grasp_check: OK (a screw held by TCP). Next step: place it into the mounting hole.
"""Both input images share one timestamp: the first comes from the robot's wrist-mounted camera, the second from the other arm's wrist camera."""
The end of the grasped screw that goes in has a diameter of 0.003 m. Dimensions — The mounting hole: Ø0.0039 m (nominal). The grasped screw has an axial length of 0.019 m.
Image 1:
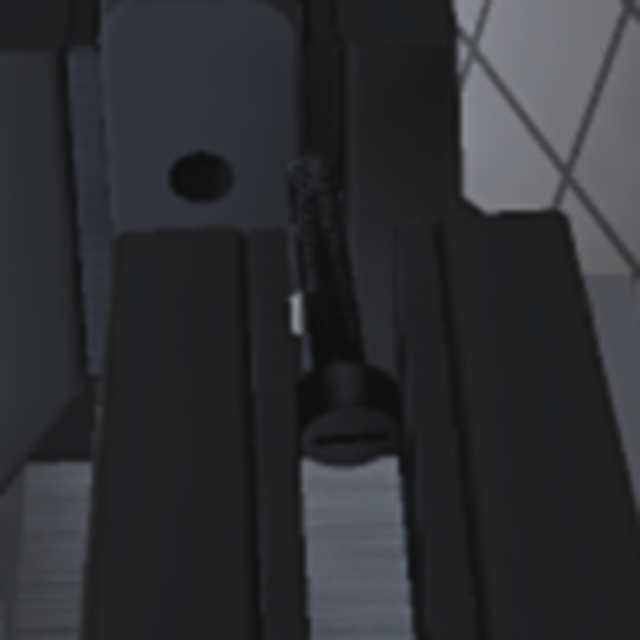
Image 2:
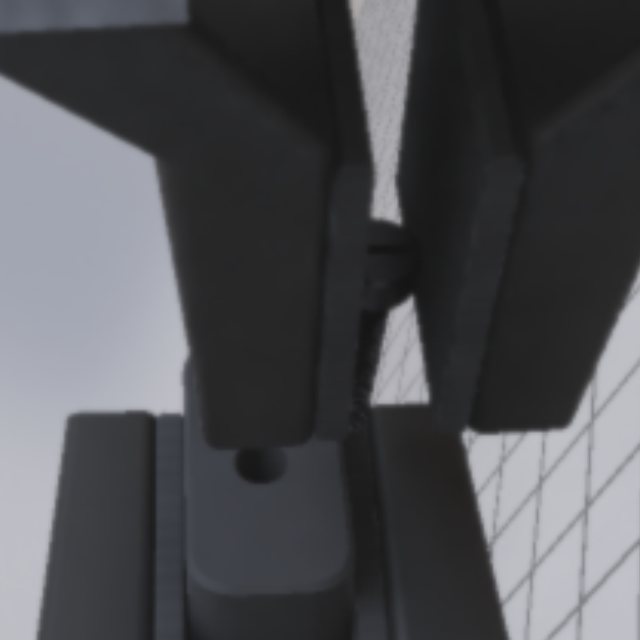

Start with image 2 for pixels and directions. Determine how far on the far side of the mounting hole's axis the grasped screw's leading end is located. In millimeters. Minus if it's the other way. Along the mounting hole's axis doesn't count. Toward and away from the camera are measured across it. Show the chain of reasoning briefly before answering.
Image 2: leading end at (347, 415), mounting hole at (260, 462)
Image 1: leading end at (310, 168), mounting hole at (201, 177)
Let g be the gap along the axis, d the offset away from image 2's camera, and s the offset to the right in image 2
s ≈ 6.1 mm
In image 2 it looks 3.3 mm out along the axis: 0.65 g + 0.76 d - 0.03 s = 3.3
In image 1 it looks -0.5 mm out along the axis: 0.62 g - 0.78 d + 0.04 s = -0.5
Solving: g = 2.2 mm, d = 2.7 mm
Answer: 2.7
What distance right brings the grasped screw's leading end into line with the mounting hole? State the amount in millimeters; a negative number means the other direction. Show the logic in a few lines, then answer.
Leading end at (347, 415), mounting hole at (260, 462)
Gap along the axis ≈ 2.2 mm
Pushed straight in, it lands at (346, 436)
Its miss has a component of 85.2 px right
Scale that way ≈ 13.96 px/mm
Offset = 85.2 / 13.96 = 6.1 mm
Answer: -6.1
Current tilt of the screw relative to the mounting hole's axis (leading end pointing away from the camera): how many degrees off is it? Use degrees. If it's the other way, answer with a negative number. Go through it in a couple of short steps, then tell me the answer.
Leading end at (347, 415)
10 mm back along its center line: (362, 332)
If it were straight, that would be at (350, 315)
The difference has a component of 15.8 px toward the camera
At about 10.51 px/mm, that's 15.8 / 10.51 = 1.5 mm
Its tail end leans asin(1.5 / 10) = 9° that way, so its leading end points away from the camera
Answer: 9
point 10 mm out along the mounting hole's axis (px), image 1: (202, 291)
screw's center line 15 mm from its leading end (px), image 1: (341, 378)
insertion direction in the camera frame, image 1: [0.00, -0.52, 0.85]
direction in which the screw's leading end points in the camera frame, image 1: [-0.08, -0.65, 0.76]
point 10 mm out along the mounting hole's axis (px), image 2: (259, 364)
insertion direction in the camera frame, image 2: [0.03, 0.77, 0.63]
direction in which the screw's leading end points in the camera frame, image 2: [-0.04, 0.67, 0.75]
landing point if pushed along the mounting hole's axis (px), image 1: (308, 145)
